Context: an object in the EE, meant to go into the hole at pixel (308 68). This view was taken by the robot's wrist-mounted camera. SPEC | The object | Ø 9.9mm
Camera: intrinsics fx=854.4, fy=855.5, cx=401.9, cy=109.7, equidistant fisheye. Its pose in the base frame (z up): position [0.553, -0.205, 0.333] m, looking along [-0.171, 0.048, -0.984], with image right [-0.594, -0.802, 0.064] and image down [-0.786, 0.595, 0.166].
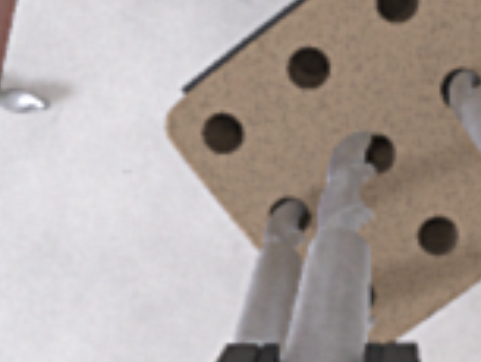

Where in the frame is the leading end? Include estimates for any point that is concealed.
(354,146)
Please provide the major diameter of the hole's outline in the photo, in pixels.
44
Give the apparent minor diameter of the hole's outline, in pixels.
43
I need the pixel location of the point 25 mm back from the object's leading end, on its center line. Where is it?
(349,182)
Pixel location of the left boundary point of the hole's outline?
(286,68)
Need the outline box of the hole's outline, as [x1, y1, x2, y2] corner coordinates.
[286, 46, 330, 90]
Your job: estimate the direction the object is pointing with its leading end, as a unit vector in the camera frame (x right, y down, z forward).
[-0.01, -0.23, 0.97]
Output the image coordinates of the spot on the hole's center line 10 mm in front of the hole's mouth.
(306,73)
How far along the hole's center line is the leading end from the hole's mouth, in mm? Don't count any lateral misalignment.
Can't tell exactly from nearly end-on: about 0 to 16 mm. A look from the side would settle it.
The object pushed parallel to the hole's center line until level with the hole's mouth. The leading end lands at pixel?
(354,135)
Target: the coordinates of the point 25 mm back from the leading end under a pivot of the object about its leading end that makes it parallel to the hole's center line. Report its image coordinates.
(356,173)
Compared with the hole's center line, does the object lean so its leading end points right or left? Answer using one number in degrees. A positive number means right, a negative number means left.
3
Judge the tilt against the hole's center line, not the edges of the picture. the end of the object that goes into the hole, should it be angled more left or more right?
left
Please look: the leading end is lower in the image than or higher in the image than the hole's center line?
Lower
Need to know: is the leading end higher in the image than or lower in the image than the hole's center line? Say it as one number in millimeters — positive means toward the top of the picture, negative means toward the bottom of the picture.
-16.1
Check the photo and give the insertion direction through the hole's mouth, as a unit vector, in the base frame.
[0.00, 0.00, -1.00]
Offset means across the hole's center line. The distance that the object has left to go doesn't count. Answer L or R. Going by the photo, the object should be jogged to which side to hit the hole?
L
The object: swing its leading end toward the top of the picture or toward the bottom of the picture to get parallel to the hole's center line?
Down
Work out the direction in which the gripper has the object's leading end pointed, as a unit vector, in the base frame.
[0.03, -0.08, -1.00]
